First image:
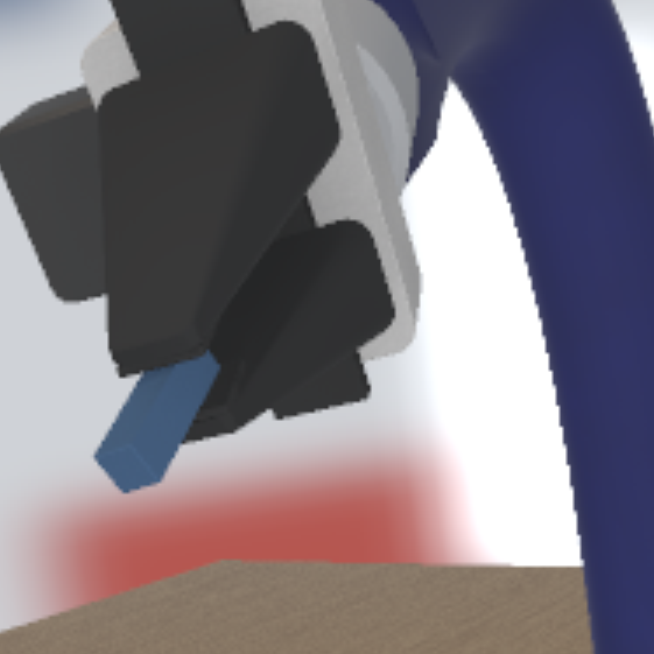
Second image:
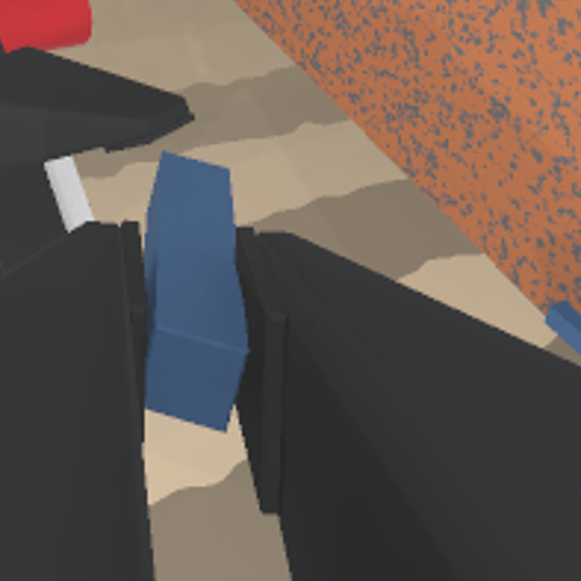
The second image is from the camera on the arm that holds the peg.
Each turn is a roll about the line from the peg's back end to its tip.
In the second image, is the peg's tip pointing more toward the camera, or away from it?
away

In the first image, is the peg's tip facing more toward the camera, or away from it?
toward

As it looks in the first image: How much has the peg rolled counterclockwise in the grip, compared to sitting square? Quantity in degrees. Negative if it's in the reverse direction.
11
